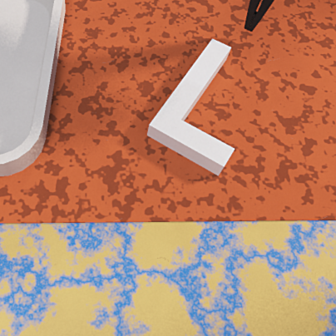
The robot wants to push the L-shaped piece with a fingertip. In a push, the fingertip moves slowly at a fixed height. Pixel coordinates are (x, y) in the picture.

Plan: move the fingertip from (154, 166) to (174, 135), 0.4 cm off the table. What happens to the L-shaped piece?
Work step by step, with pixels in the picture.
In the picture, it goes mostly up.
The center of mass is at (193, 106).
The push's line passes through the center of mass.
Pushing up, through the center of mass, slides it with almost no turn.
Answer: It slides along with almost no turn.
